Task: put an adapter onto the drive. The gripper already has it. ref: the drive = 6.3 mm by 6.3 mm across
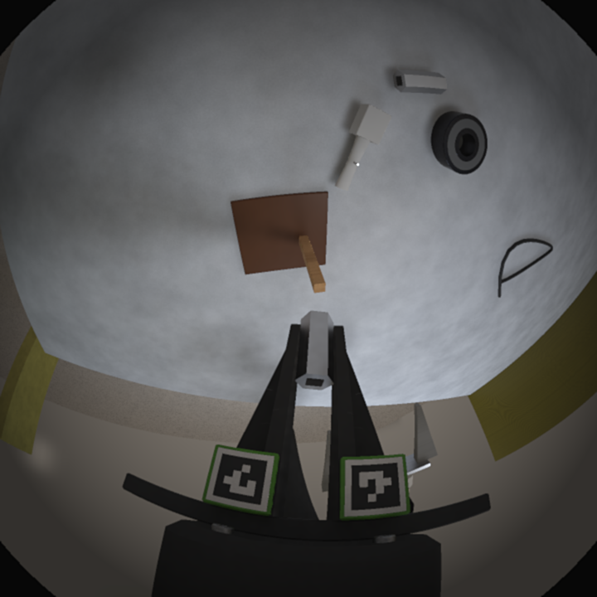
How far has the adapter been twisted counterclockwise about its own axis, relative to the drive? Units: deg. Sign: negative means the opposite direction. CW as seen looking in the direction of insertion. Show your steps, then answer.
Across its leading end, its midline runs from (301, 318) to (332, 322)
Matched to the drive, that would run from (301, 320) to (332, 321)
So it's rolled about 7° clockwise
So: -7
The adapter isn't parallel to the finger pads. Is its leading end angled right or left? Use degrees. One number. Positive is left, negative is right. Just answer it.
0
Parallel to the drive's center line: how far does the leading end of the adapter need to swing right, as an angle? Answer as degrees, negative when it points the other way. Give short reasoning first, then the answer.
Leading end at (317, 320)
30 mm back along its center line: (314, 377)
If it were straight, that would be at (332, 377)
The difference has a component of 17.2 px left
At about 2.54 px/mm, that's 17.2 / 2.54 = 6.8 mm
Its rear end leans asin(6.8 / 30) = 13° that way, so its leading end points right
So: -13
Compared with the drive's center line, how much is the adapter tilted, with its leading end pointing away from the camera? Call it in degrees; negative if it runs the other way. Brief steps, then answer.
Leading end at (317, 320)
30 mm back along its center line: (314, 377)
If it were straight, that would be at (332, 377)
The difference has a component of 2.2 px closer to the camera
At about 1.08 px/mm, that's 2.2 / 1.08 = 2.0 mm
Its rear end leans asin(2.0 / 30) = 4° that way, so its leading end points farther from the camera
So: 4
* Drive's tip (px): (319, 288)
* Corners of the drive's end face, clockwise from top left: (314, 284), (325, 282), (325, 291), (313, 293)
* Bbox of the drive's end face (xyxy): [313, 282, 325, 293]
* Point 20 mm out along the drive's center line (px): (328, 315)
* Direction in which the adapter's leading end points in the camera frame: [0.08, -0.69, 0.72]
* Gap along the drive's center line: 22.0 mm
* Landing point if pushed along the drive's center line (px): (308, 289)
